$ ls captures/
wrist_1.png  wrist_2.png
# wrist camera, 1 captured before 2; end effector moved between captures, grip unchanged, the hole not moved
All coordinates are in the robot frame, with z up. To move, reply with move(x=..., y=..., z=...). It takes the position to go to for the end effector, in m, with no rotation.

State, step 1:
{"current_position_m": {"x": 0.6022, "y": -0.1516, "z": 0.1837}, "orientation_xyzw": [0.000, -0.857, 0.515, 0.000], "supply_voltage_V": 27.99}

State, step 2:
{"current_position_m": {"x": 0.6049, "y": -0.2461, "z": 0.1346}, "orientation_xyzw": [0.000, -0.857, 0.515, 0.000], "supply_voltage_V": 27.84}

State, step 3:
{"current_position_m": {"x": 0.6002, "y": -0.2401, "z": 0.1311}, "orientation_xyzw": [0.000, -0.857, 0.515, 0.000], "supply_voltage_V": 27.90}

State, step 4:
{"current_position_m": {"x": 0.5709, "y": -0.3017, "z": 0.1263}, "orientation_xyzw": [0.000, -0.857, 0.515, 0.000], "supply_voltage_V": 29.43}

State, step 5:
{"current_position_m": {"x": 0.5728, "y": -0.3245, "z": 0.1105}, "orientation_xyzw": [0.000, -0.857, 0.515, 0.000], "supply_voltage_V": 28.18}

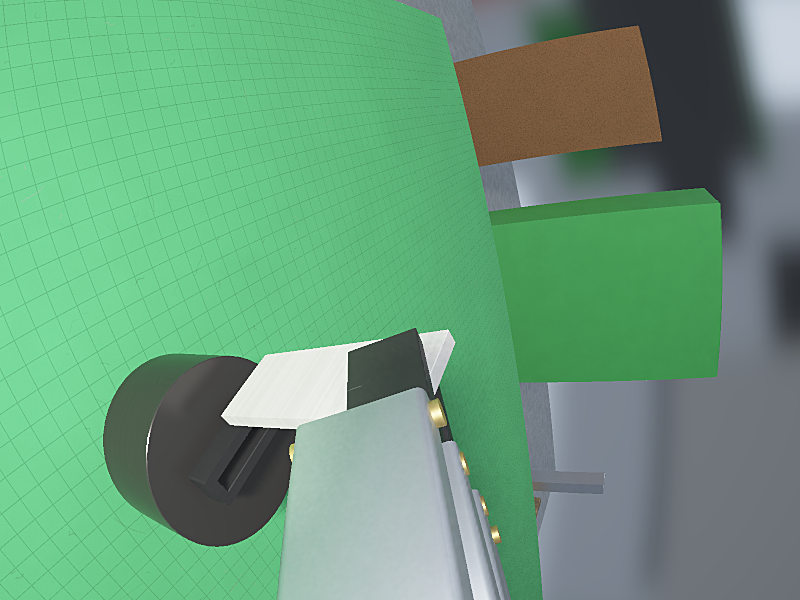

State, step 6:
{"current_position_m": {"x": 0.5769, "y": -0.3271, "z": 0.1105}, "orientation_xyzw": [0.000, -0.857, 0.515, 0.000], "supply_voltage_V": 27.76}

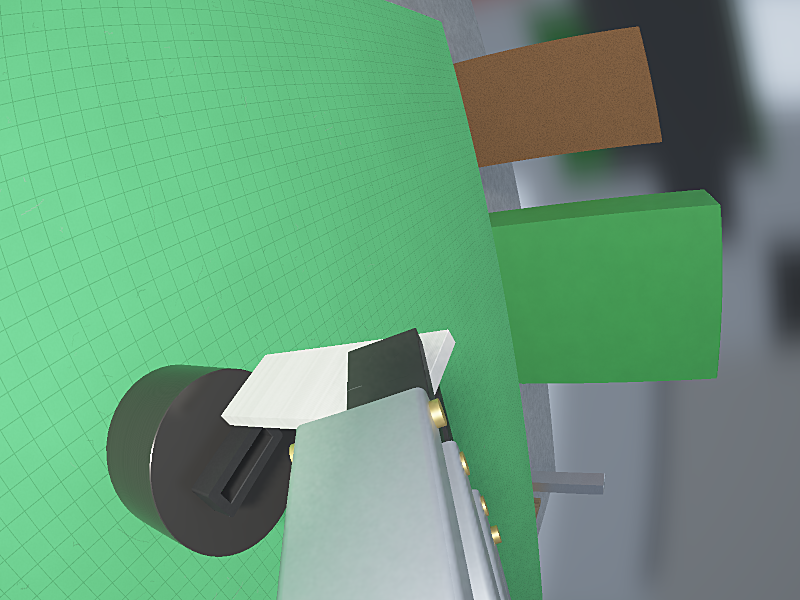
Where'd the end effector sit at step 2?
{"x": 0.6049, "y": -0.2461, "z": 0.1346}
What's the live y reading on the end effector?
-0.3271
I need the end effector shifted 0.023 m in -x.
move(x=0.5539, y=-0.3271, z=0.1105)
